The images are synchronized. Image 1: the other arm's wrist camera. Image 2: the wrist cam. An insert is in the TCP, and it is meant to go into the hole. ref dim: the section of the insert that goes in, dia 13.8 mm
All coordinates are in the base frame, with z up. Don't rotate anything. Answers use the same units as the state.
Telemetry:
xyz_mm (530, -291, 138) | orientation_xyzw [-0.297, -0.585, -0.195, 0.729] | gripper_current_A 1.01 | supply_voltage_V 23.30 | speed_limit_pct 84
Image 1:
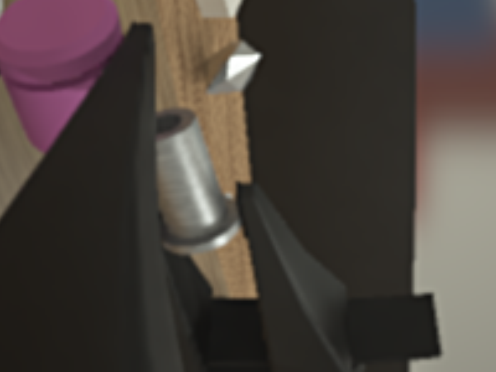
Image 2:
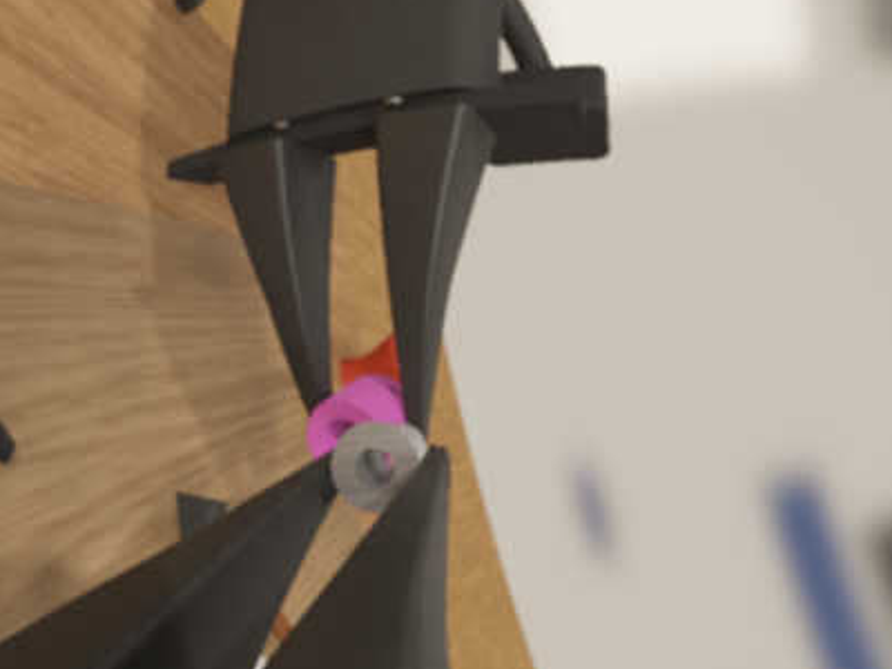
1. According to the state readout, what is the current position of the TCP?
(530, -291, 138)
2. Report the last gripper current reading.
1.01 A
